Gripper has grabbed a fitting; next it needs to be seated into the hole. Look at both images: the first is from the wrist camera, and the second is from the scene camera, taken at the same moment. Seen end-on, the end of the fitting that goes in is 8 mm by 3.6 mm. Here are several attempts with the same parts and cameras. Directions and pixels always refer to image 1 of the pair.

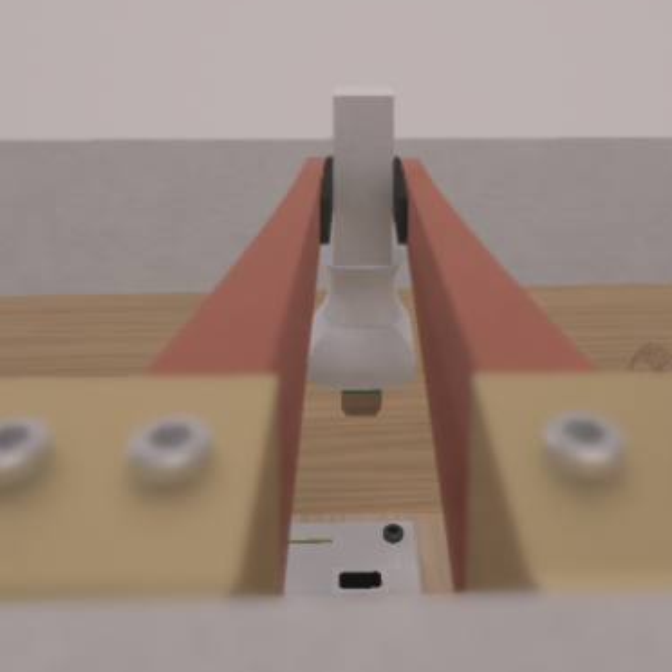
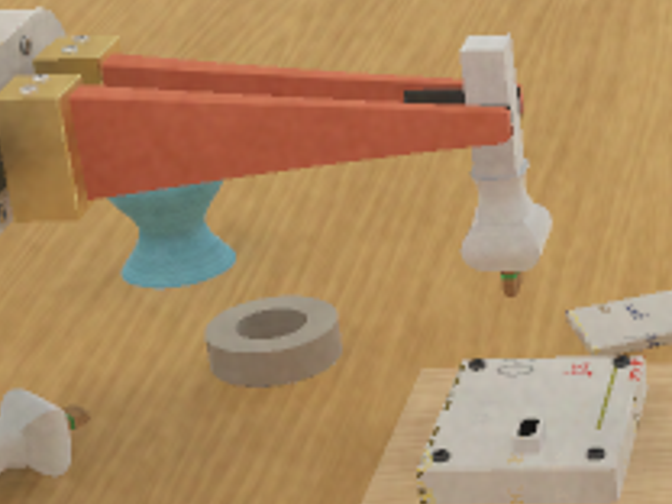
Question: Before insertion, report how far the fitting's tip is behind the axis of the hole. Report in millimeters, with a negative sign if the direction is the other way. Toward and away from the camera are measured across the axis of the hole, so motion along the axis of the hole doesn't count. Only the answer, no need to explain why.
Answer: 0.0
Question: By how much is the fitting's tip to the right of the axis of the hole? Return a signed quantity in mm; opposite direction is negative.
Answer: 0.0
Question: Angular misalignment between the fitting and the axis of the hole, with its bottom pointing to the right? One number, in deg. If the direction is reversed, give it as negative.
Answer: 0
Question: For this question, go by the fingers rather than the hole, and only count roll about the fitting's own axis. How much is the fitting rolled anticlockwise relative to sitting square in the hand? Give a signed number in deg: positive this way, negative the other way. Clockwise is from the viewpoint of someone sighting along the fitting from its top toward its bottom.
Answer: 0
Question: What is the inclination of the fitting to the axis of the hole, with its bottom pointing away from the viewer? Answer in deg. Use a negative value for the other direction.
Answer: 0
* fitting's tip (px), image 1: x=361, y=412
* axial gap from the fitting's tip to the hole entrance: 37.9 mm

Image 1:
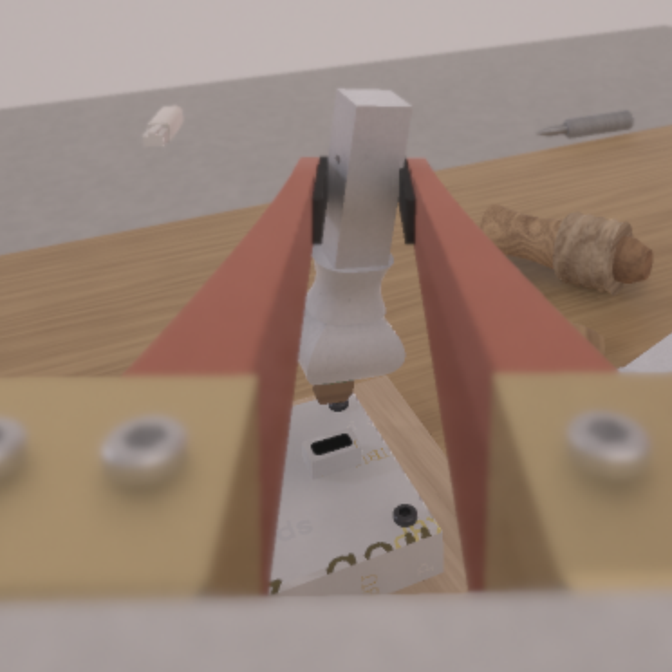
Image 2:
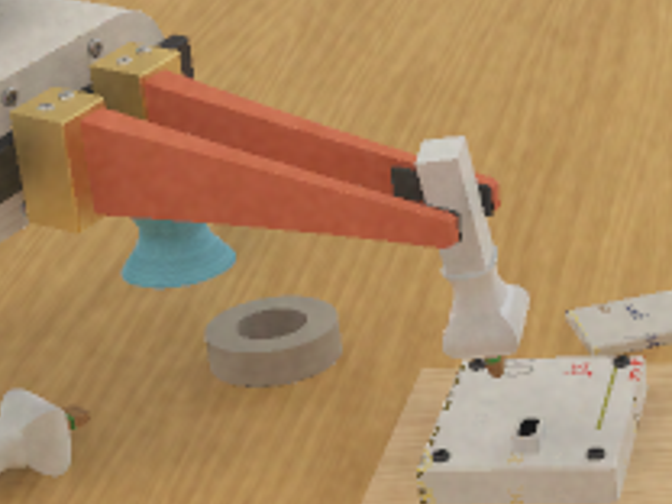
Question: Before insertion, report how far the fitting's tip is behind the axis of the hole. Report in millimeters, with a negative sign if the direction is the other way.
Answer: -6.2
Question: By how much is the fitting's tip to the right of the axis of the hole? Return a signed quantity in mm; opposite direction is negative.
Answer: 0.6
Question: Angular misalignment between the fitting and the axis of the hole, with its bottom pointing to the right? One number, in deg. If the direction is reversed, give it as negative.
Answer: -10
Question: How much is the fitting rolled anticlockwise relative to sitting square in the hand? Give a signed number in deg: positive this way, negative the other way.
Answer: 21
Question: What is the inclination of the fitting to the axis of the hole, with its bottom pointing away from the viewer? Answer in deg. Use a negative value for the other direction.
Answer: 2
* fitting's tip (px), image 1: x=331, y=398
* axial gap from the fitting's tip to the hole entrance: 15.6 mm

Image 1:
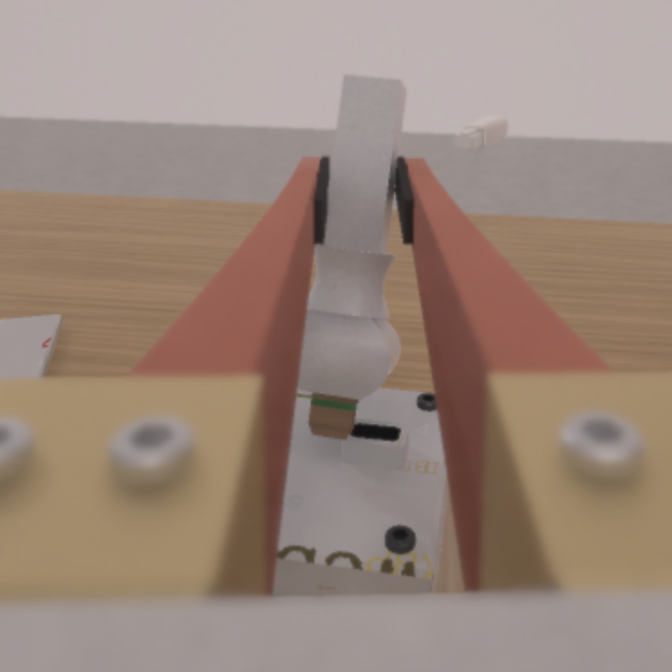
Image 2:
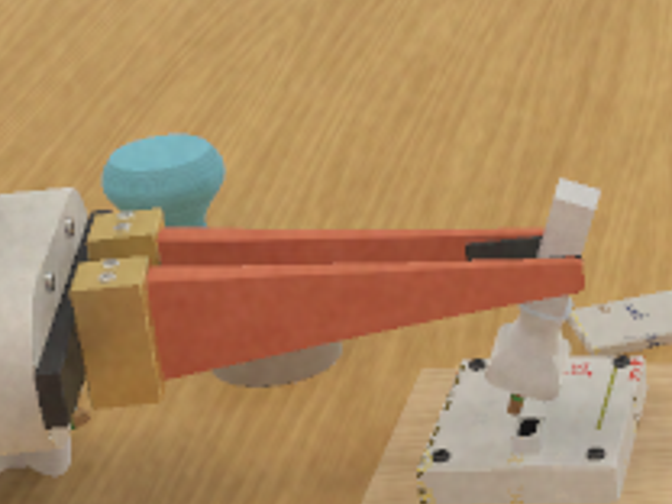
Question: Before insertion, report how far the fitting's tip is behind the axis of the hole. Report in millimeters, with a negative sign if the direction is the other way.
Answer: -3.1
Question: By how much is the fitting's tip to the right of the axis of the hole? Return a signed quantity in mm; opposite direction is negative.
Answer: -8.3
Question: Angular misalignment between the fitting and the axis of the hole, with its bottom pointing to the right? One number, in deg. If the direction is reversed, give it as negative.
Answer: -7
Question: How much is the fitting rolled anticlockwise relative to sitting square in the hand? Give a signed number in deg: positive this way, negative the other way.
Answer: -9
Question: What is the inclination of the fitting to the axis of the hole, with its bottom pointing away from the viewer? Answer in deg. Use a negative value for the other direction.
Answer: -19
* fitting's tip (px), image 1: x=329, y=435
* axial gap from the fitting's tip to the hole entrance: 1.4 mm
